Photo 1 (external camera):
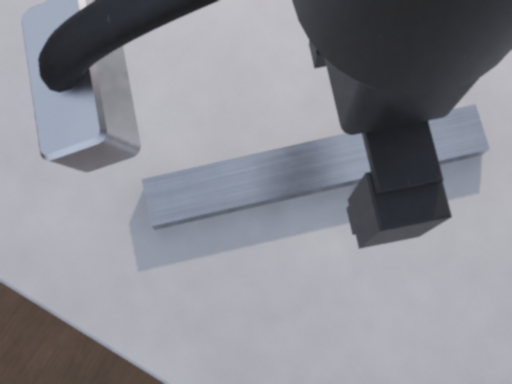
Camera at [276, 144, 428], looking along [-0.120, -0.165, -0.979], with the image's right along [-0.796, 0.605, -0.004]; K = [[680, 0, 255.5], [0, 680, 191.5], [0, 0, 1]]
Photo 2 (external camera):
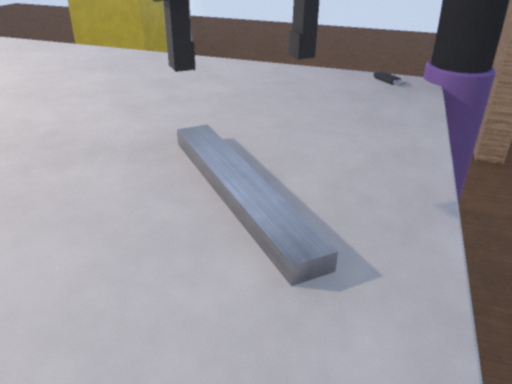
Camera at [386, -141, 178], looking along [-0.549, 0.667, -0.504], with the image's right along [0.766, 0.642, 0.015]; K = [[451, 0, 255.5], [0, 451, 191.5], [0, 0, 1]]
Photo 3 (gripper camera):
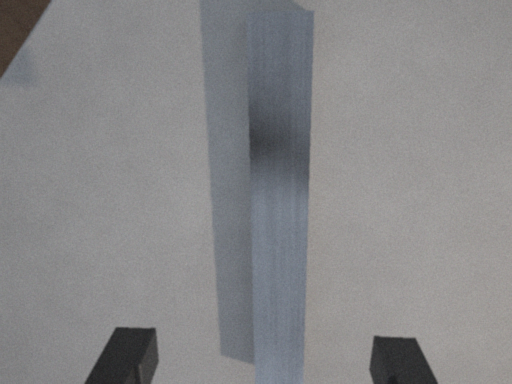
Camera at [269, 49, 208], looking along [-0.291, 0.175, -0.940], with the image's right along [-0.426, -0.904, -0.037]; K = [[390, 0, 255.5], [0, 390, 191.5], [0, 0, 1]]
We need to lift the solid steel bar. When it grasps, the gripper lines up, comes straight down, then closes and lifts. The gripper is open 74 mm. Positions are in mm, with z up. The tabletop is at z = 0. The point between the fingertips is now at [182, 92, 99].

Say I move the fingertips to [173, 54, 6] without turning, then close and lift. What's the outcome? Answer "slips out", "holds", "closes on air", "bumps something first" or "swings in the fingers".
bumps something first

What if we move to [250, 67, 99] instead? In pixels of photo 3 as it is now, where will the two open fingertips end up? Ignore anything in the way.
[114, 141] and [373, 146]

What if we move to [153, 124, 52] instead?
[158, 341] and [306, 347]

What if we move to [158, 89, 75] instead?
[206, 343] and [382, 350]

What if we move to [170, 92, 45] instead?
[200, 285] and [352, 290]

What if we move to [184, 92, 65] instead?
[177, 286] and [350, 292]

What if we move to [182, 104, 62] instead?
[156, 294] and [323, 299]

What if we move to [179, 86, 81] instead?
[187, 311] and [377, 318]
